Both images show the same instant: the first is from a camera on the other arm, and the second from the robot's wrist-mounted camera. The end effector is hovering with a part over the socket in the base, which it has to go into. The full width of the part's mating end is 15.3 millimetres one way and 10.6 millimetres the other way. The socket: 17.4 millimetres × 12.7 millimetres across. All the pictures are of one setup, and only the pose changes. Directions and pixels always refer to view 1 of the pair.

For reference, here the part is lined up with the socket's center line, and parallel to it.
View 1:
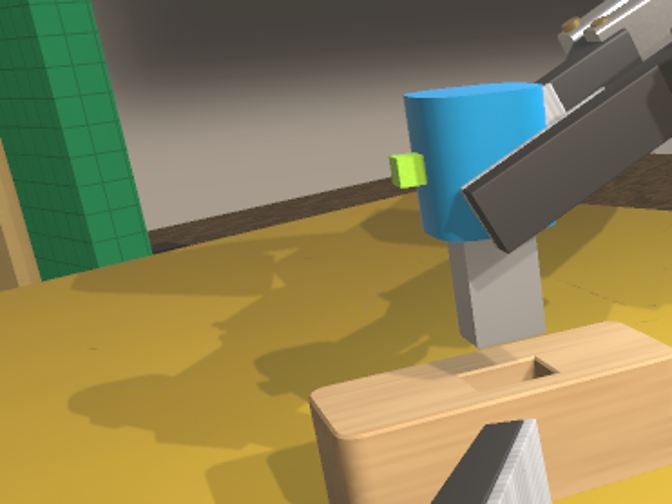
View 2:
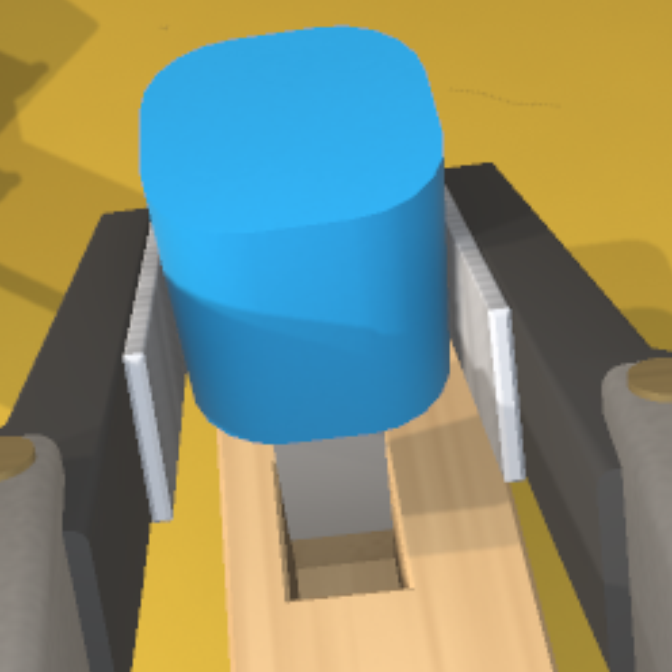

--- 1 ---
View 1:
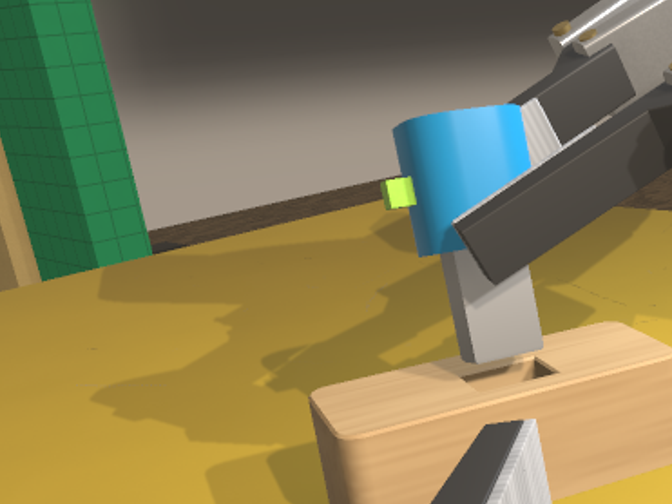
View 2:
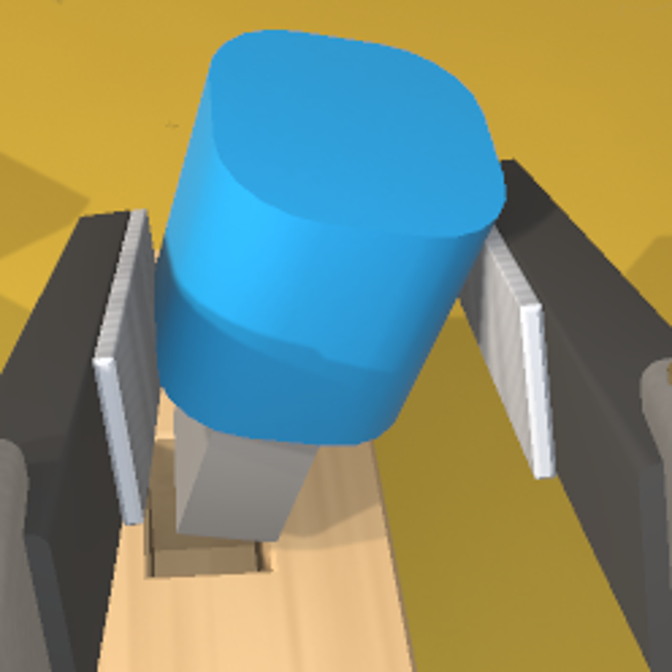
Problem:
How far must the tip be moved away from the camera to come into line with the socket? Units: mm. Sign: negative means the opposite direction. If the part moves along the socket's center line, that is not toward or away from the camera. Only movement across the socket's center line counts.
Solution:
-1.6
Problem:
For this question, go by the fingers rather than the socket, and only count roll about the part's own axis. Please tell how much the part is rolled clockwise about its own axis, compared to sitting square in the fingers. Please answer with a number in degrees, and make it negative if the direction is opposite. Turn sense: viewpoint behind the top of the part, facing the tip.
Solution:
0
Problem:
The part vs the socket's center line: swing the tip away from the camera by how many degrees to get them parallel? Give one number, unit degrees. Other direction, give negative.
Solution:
12
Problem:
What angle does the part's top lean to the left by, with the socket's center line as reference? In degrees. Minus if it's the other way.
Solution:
4
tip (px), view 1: [502, 355]

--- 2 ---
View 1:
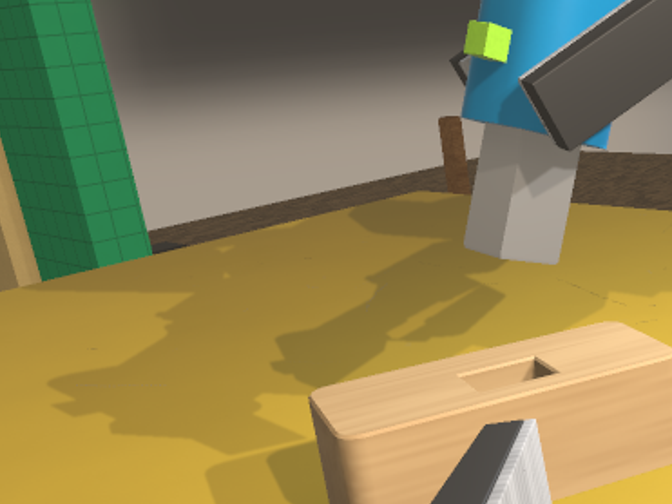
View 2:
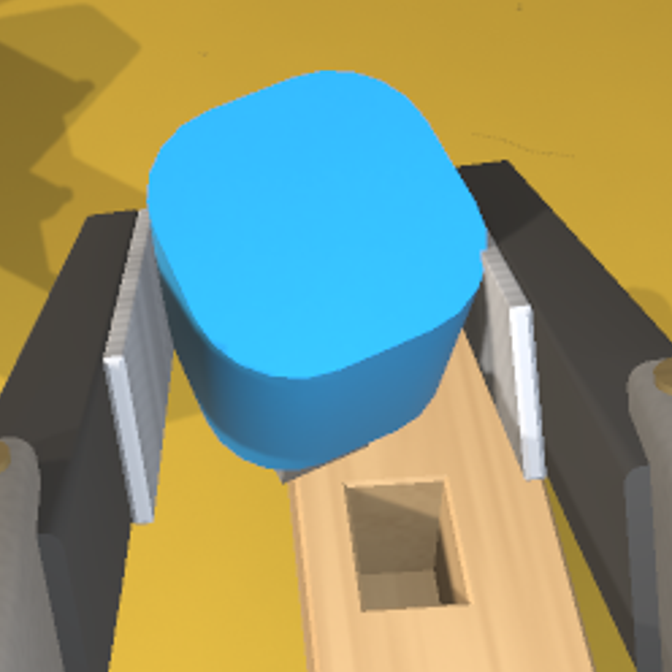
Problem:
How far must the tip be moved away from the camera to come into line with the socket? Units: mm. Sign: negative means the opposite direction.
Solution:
13.2
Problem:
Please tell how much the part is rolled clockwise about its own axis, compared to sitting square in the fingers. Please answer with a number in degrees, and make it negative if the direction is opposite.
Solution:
-18
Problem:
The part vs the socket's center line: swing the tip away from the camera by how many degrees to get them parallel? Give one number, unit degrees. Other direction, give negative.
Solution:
8
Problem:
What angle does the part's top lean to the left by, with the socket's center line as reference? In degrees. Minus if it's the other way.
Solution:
-17
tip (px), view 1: [510, 256]
